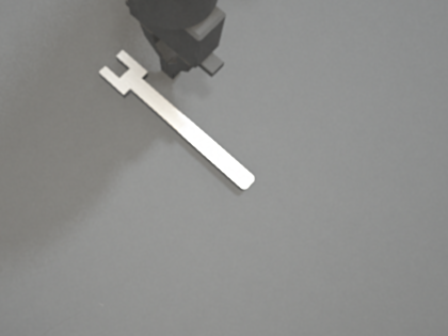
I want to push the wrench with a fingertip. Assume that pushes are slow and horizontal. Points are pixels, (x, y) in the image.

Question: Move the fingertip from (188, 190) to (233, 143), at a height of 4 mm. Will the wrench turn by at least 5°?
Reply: Yes
